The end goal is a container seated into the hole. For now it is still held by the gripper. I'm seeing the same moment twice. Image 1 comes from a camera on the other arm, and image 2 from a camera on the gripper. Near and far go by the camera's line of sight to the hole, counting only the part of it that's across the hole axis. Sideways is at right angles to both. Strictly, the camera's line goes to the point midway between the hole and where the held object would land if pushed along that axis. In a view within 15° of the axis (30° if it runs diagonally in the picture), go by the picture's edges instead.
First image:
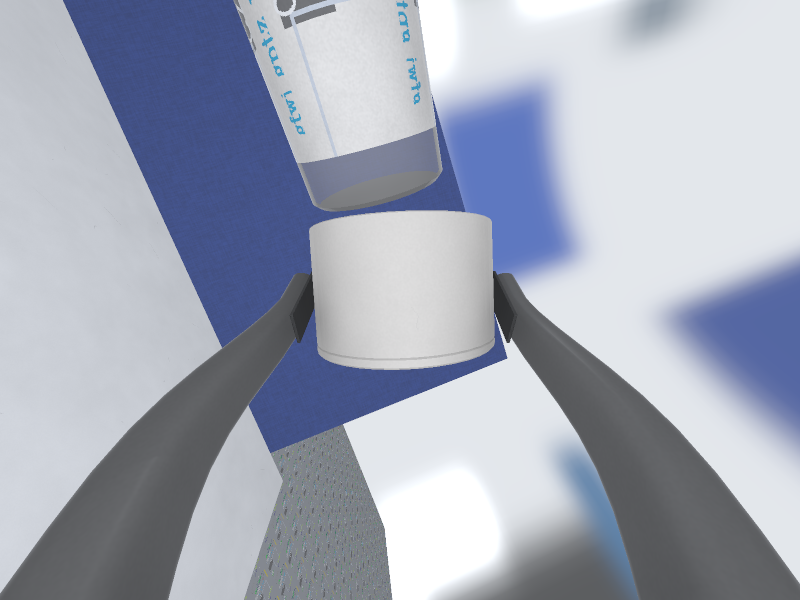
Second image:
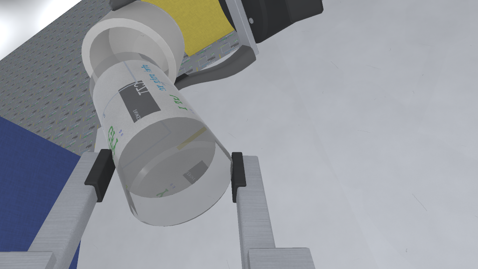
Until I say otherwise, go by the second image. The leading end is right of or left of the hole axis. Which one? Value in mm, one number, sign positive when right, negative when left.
6.6
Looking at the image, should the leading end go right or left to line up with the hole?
left
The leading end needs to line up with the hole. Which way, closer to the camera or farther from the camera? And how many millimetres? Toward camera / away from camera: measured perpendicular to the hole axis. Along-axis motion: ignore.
closer, 5.1 mm
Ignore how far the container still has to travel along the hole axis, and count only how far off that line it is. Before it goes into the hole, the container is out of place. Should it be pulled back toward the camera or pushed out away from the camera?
Pulled back
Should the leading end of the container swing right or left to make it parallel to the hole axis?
right
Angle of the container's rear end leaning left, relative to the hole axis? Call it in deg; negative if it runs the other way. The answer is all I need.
-23
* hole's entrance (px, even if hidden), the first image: (400, 228)
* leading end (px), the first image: (378, 188)
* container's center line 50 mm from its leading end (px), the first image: (336, 30)
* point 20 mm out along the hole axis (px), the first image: (398, 178)
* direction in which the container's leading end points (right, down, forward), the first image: [0.22, 0.82, 0.53]
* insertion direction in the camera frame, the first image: [0.05, 1.00, 0.08]
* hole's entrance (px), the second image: (129, 65)
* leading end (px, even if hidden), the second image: (128, 85)
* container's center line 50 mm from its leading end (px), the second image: (147, 119)
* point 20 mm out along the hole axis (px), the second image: (121, 77)
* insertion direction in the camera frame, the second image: [0.00, -0.62, 0.78]
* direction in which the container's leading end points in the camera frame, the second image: [-0.50, -0.54, 0.67]
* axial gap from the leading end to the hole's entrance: 16.6 mm
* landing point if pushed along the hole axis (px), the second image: (134, 75)
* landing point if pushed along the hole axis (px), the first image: (380, 230)
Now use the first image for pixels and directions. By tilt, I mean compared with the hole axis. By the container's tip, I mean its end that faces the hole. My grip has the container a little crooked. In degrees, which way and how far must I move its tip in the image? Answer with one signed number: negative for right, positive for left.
11°
